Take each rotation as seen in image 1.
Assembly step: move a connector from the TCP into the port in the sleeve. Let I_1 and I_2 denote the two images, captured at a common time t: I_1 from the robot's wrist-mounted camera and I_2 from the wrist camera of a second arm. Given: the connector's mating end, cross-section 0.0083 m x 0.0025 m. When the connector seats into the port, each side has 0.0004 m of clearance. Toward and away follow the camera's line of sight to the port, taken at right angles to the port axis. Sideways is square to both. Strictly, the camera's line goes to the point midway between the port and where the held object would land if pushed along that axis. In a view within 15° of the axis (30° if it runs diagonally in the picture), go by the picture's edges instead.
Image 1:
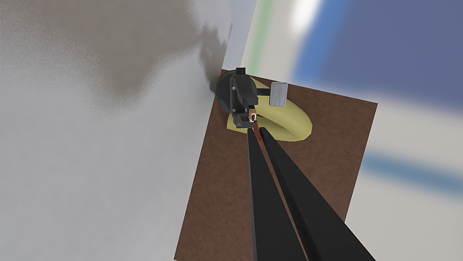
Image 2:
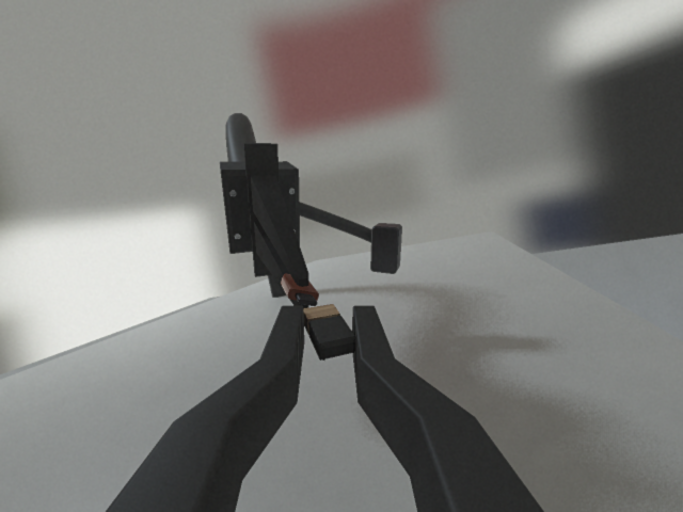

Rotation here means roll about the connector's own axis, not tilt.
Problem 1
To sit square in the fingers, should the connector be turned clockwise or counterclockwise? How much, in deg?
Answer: 18.8° clockwise
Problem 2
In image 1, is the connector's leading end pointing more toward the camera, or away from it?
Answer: Away
